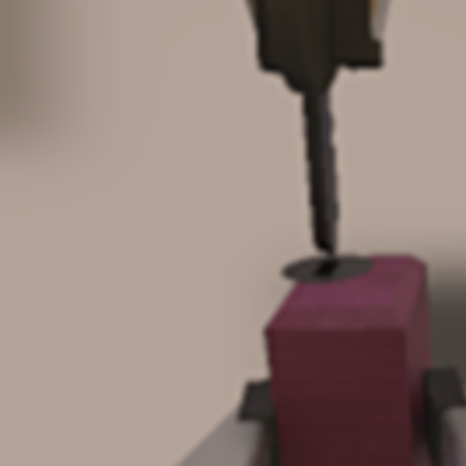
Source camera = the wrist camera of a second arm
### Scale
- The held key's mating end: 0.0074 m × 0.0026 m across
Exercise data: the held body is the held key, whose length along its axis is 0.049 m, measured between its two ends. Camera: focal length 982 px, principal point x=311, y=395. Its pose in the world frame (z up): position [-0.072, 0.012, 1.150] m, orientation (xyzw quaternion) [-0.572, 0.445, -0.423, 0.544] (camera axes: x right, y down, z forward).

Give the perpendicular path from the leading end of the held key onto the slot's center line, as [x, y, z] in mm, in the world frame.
[-2.1, -0.1, -0.9]
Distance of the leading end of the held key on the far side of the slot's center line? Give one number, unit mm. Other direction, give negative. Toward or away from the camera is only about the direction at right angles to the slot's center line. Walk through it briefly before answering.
Leading end at x=328, y=249, slot at x=326, y=268
Gap along the axis ≈ 2.0 mm
Pushed straight in, it lands at x=329, y=263
Its miss has a component of 4.7 px away from the camera
Scale that way ≈ 2.11 px/mm
Offset = 4.7 / 2.11 = 2.2 mm
So: 2.2
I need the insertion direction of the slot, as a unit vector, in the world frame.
[0.39, 0.00, -0.92]
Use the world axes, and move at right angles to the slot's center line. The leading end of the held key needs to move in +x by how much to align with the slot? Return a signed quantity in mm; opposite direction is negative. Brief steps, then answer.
Move right ≈ -0.5 mm, along [0.22, -0.97, 0.09]
Move away from the camera ≈ -2.2 mm, along [0.89, 0.24, 0.38]
x: -0.5 × 0.22 + -2.2 × 0.89 = -2.1 mm
So: -2.1
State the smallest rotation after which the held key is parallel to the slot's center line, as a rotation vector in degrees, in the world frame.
[-3, 8, -1]
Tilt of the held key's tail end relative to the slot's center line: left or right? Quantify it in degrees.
1° right
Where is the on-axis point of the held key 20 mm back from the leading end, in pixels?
x=319, y=114
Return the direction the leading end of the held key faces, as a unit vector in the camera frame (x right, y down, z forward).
[0.07, 0.83, 0.56]
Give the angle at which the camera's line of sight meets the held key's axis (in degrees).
65
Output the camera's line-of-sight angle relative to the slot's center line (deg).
72
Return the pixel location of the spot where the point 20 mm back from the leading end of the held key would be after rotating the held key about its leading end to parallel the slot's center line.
x=315, y=109
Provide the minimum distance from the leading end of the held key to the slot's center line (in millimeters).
2.3
